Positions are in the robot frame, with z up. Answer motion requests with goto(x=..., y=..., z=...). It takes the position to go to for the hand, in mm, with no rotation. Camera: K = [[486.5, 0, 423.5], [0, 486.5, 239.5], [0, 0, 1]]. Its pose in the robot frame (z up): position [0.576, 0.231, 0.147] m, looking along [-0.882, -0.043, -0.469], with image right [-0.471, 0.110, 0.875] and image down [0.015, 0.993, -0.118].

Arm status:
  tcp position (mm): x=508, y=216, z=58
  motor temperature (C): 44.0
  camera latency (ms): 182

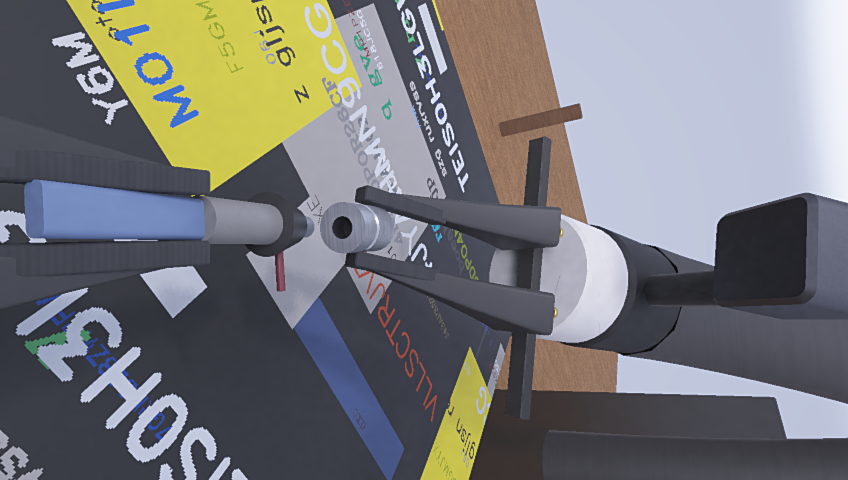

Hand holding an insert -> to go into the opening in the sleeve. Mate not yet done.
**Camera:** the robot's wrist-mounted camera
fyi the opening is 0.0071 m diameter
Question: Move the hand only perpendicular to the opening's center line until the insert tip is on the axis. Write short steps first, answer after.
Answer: Now at x=508, y=216, z=58
Move by x=-1, y=1, z=6
x: 508 - 1 = 507
y: 216 + 1 = 217
z: 58 + 6 = 64
Answer: goto(x=507, y=217, z=64)
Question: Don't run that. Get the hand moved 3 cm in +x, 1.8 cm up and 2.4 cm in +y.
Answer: goto(x=538, y=240, z=76)
